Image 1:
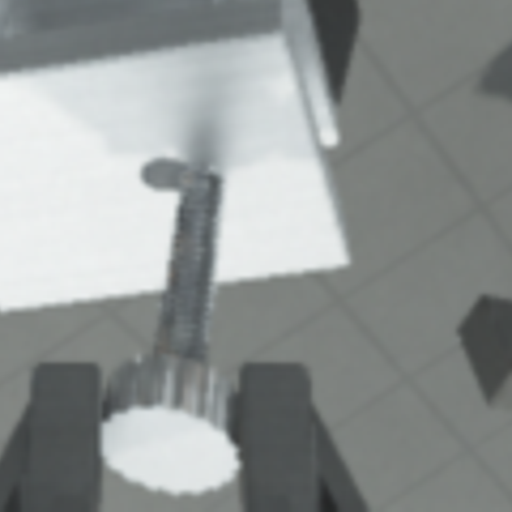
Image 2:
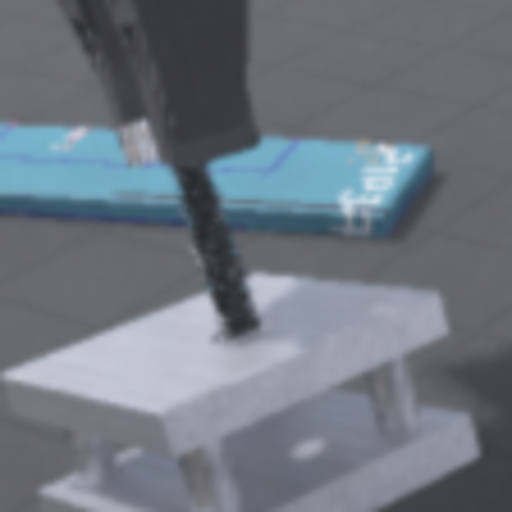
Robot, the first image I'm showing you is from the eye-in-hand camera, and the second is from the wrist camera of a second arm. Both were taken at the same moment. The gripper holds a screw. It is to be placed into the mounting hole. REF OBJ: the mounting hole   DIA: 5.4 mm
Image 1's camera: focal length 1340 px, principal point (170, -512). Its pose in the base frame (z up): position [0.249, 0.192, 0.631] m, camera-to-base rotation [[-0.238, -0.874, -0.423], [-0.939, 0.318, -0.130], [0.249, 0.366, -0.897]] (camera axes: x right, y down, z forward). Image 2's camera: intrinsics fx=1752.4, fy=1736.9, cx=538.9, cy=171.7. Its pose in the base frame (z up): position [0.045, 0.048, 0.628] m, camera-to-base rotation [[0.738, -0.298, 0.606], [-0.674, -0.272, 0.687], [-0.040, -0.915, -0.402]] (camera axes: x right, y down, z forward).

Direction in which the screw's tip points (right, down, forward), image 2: [0.28, 0.95, 0.09]

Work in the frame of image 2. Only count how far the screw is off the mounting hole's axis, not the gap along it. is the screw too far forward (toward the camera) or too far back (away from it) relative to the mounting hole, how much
too far forward, 3.8 mm
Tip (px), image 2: (243, 335)
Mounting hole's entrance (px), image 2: (235, 333)
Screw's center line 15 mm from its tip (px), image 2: (201, 203)
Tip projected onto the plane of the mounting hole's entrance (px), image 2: (244, 339)

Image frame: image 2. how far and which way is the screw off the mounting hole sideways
0.8 mm right

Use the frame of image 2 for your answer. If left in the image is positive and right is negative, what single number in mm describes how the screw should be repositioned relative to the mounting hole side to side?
+0.8 mm
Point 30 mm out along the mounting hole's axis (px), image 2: (161, 71)
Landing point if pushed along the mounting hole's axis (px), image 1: (203, 176)
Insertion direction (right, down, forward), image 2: [0.23, 0.95, 0.19]
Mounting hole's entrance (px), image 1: (165, 174)

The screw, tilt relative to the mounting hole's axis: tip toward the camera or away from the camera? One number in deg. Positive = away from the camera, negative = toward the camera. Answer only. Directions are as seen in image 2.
-7

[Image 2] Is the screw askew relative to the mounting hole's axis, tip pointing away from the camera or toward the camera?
Toward
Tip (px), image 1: (203, 180)
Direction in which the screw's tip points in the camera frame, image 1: [0.14, -0.44, 0.88]
